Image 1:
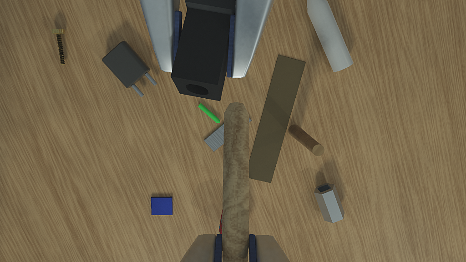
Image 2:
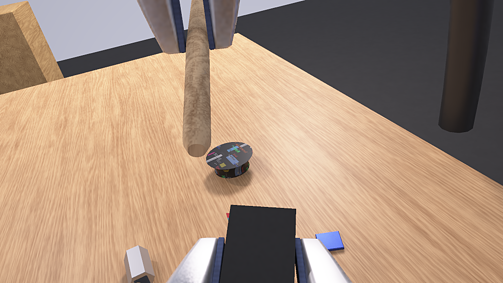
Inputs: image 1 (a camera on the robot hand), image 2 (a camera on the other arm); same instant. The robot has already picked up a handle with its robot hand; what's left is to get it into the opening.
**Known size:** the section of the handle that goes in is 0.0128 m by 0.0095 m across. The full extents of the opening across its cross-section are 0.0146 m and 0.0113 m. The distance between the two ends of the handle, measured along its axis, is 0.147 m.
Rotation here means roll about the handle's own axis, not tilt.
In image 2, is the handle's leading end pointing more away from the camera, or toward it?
Toward
